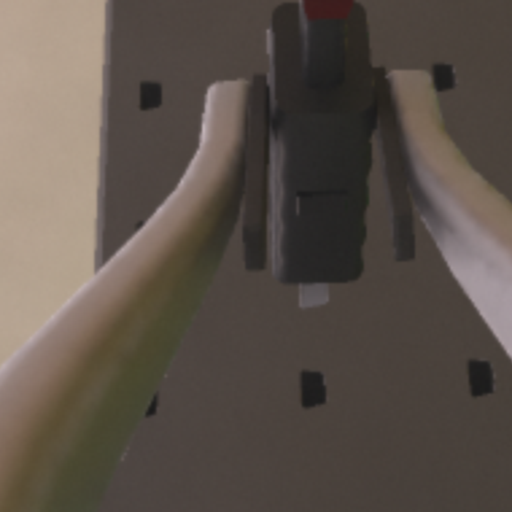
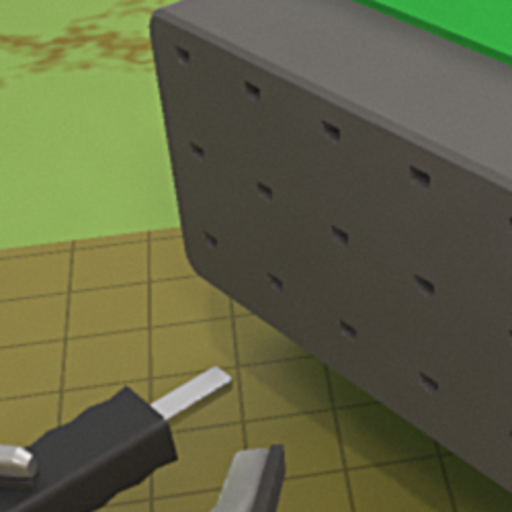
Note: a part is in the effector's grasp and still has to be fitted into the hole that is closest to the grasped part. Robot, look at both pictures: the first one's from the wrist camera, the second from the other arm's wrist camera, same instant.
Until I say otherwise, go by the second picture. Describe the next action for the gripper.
Swing the part's rear end 2.2° up in the image and 2.2° closer to the camera, pivoting on its tip. Shift the part 3 mm down in the image and 5 mm closer to the camera. Then slide it straight in.
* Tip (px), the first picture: (312, 288)
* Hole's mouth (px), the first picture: (313, 388)
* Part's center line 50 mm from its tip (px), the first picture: (321, 55)
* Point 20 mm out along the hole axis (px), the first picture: (307, 327)
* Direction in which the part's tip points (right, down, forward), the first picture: [-0.02, 0.67, 0.75]
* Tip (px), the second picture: (225, 378)
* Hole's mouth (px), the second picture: (424, 286)
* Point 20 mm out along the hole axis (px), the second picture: (345, 330)
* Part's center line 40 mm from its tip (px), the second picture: (26, 498)
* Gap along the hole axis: 43 mm
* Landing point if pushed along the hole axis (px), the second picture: (404, 279)
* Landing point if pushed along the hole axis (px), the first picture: (324, 428)
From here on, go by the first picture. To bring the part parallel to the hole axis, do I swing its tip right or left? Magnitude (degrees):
Right, 3.1°
